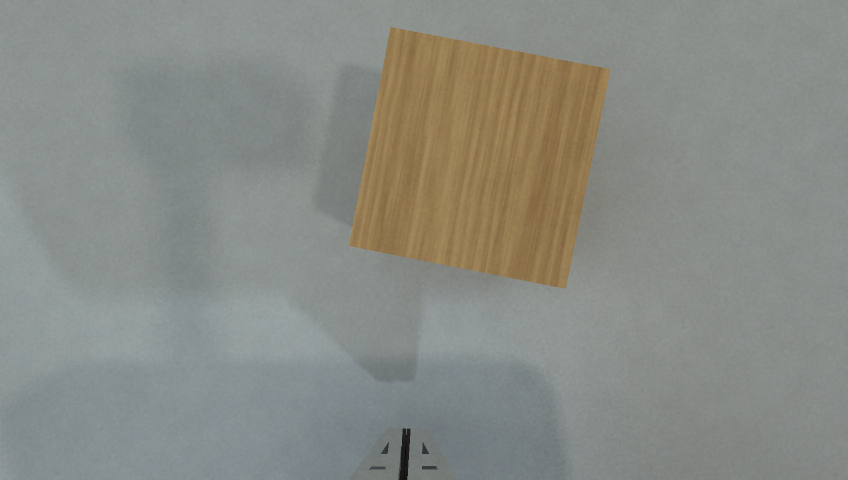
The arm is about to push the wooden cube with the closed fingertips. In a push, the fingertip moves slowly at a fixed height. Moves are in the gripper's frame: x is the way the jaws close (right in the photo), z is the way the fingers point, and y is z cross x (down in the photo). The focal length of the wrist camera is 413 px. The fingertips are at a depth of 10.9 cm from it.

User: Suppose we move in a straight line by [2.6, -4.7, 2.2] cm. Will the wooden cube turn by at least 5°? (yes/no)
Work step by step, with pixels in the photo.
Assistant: The push goes from [407, 437] to [505, 238].
In the photo, it goes mostly up.
The center of mass is at [468, 173]. Projected to the push's height, it's at [464, 179].
The push's line passes right of the center of mass.
Pushing up, right of the center of mass, turns it counterclockwise.
Answer: yes

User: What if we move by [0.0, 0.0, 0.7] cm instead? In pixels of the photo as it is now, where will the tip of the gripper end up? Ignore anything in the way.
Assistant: [408, 416]
